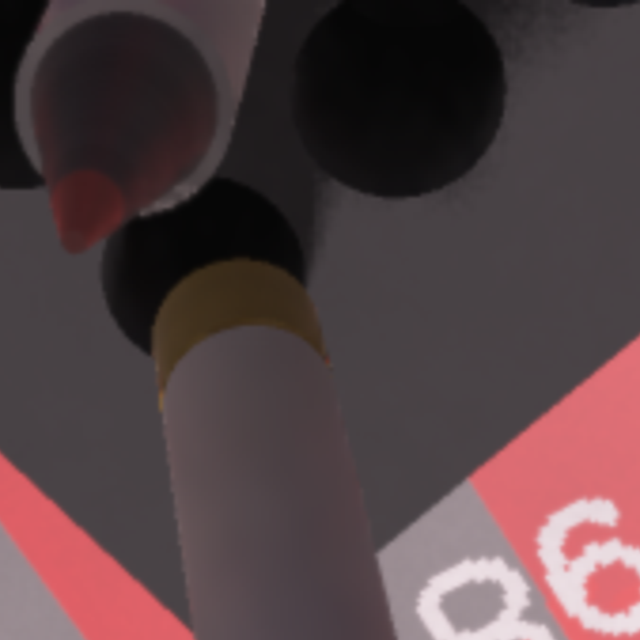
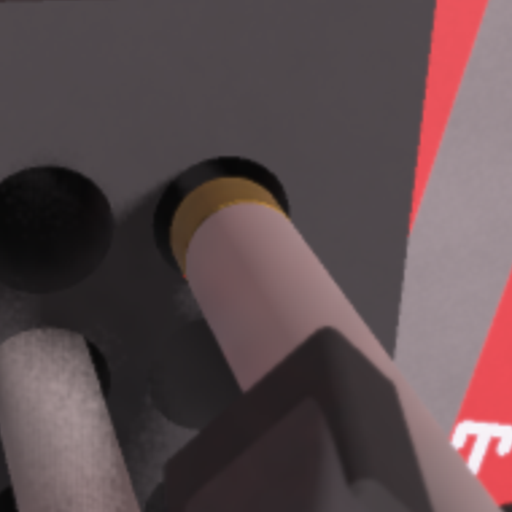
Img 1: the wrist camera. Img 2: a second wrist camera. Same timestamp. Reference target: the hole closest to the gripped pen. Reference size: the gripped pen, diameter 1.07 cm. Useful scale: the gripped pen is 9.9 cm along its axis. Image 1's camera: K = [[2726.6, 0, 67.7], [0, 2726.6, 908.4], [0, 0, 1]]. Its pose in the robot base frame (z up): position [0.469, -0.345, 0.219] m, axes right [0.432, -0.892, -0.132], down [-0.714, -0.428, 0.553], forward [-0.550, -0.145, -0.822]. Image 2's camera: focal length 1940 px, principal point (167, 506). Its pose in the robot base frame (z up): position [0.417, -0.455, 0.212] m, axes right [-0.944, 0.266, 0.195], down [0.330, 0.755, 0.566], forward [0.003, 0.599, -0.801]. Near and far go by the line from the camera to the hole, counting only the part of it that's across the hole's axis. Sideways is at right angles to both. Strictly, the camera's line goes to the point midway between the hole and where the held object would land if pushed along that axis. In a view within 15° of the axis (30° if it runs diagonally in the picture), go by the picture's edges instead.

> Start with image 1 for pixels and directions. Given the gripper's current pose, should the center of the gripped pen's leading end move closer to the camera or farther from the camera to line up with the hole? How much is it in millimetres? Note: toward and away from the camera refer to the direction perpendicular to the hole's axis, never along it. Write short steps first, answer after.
Image 1: leading end at (234, 330), hole at (202, 275)
Image 2: leading end at (225, 230), hole at (221, 220)
Let g be the gap along the axis, d the offset away from image 1's camera, and s the offset to the right in image 1
s ≈ 2.9 mm
In image 1 it looks 2.8 mm out along the axis: 0.36 g + 0.93 d - 0.02 s = 2.8
In image 2 it looks 1.0 mm out along the axis: 0.49 g - 0.1 d - 0.86 s = 1.0
Solving: g = 7.2 mm, d = 0.3 mm
=> 0.3 mm closer

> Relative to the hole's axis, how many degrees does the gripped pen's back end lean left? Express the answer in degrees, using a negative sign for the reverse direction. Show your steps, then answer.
Leading end at (234, 330)
30 mm back along its center line: (283, 580)
If it were straight, that would be at (190, 536)
The difference has a component of 101.0 px right
At about 18.05 px/mm, that's 101.0 / 18.05 = 5.6 mm
Its back end leans asin(5.6 / 30) = 11° that way, so its leading end points left
=> -11

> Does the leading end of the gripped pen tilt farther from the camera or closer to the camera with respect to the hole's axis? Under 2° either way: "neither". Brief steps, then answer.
Leading end at (234, 330)
30 mm back along its center line: (283, 580)
If it were straight, that would be at (190, 536)
The difference has a component of 26.5 px farther from the camera
At about 16.28 px/mm, that's 26.5 / 16.28 = 1.6 mm
Its back end leans asin(1.6 / 30) = 3° that way, so its leading end points closer to the camera
=> closer

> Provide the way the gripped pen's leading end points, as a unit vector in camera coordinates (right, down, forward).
[-0.04, -0.63, 0.78]

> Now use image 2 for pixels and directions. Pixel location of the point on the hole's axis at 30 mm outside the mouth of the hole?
(298, 378)

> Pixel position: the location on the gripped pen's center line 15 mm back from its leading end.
(255, 279)

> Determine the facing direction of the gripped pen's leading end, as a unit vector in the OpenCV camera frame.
[-0.14, -0.41, 0.90]

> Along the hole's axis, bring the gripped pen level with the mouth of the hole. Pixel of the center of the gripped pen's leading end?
(209, 197)

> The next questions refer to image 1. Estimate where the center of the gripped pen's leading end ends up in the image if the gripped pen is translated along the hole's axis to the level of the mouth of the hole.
(243, 289)
